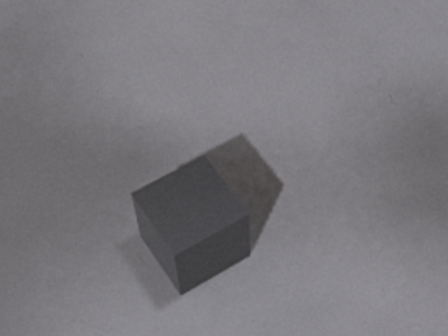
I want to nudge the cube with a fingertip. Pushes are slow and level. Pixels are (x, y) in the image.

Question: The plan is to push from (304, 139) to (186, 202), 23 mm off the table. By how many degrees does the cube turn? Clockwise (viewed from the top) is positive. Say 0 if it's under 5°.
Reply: -24
